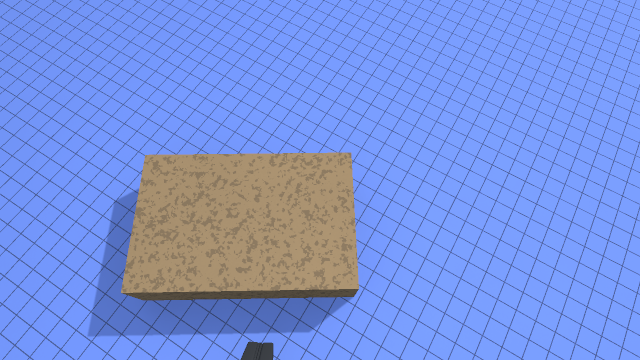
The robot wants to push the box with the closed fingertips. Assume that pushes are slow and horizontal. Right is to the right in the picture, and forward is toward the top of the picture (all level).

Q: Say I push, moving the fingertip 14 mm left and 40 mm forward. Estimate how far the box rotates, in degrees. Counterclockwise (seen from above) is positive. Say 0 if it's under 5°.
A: -9
